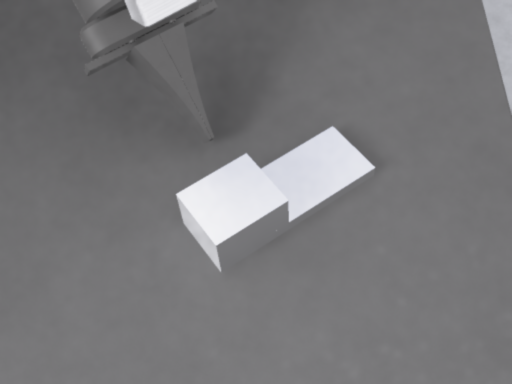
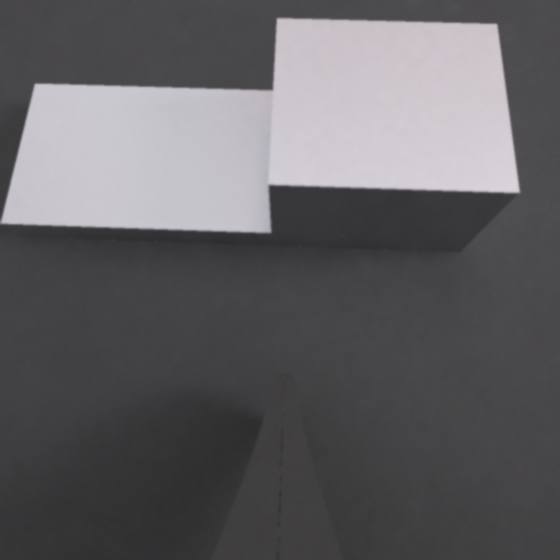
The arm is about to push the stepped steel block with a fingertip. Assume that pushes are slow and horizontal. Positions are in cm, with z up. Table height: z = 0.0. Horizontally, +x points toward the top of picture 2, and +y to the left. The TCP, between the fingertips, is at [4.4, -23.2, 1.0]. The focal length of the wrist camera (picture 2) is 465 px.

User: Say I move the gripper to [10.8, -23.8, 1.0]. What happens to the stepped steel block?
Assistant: It slides along with almost no turn.

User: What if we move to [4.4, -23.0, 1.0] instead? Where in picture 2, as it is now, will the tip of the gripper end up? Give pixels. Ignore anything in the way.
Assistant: [277, 395]
